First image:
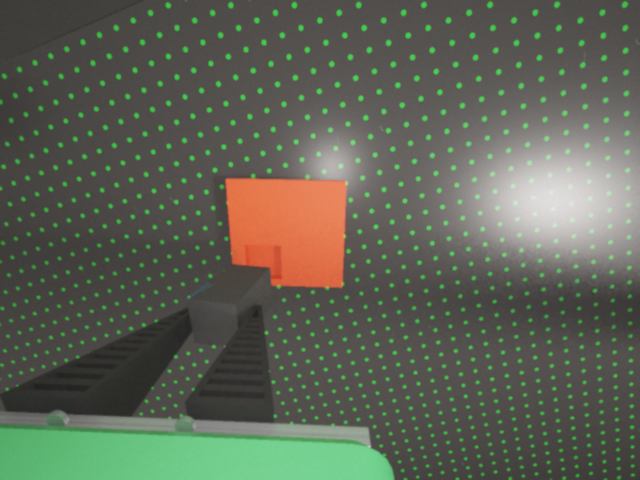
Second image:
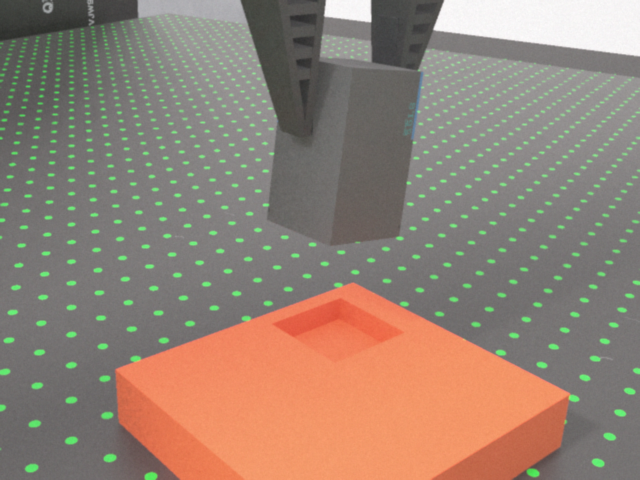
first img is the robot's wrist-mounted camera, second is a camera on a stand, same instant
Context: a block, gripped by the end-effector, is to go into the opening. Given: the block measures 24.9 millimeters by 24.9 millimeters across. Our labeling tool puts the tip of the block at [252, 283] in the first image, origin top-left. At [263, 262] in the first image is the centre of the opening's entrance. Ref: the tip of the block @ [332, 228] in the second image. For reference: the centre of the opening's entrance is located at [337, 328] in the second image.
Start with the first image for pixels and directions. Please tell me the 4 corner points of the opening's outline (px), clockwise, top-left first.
[244, 244], [280, 245], [281, 279], [247, 278]
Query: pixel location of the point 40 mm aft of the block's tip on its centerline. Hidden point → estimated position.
[217, 320]
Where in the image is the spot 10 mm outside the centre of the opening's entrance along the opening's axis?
[260, 267]
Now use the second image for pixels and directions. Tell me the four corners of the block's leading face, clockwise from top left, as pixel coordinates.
[266, 219], [335, 213], [398, 237], [330, 246]
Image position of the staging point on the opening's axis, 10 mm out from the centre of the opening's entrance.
[339, 295]
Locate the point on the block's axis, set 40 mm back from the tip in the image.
[352, 75]
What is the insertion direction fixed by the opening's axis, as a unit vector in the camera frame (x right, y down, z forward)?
[-0.04, 0.92, 0.39]
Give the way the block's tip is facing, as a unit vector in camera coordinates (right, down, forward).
[-0.12, 0.96, 0.26]
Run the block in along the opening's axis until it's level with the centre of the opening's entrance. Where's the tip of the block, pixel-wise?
[328, 322]
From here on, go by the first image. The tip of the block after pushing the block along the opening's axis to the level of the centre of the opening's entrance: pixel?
[264, 267]
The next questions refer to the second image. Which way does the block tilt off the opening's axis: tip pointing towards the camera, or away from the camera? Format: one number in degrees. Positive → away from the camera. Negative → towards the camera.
-8
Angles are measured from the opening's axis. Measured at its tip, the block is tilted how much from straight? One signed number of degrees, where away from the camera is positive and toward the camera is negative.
-8°
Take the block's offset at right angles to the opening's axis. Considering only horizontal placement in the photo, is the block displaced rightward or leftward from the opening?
It's displaced leftward.
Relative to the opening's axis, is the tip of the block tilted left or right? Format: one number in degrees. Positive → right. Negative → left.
-4
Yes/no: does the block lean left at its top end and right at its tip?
no
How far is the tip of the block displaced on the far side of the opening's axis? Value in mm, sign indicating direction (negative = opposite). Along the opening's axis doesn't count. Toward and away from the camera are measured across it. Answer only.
3
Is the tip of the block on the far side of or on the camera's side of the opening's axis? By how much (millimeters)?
far side, 3 mm
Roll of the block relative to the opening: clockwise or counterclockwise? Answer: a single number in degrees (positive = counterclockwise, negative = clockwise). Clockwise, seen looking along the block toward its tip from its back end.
0
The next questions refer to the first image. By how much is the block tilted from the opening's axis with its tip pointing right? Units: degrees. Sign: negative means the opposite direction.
9
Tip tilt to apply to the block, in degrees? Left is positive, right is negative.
+9°
